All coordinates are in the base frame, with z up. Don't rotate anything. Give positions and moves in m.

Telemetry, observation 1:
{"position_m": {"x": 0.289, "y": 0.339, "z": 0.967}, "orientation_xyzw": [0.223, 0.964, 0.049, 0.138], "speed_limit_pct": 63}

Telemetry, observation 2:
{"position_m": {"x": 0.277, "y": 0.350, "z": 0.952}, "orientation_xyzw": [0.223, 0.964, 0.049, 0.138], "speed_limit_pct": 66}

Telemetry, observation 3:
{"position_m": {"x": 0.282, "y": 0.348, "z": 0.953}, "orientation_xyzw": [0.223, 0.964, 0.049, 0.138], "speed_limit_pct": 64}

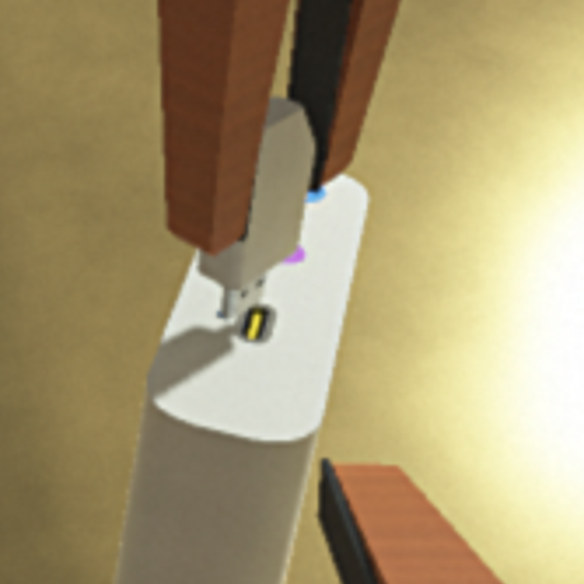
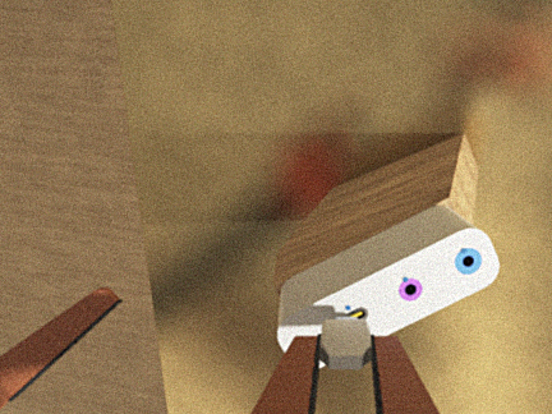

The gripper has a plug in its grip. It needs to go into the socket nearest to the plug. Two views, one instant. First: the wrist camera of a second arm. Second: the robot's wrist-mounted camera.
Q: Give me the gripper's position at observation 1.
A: {"x": 0.289, "y": 0.339, "z": 0.967}
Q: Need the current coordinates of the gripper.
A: {"x": 0.282, "y": 0.348, "z": 0.953}
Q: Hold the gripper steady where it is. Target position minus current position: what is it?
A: {"x": 0.000, "y": 0.000, "z": 0.000}
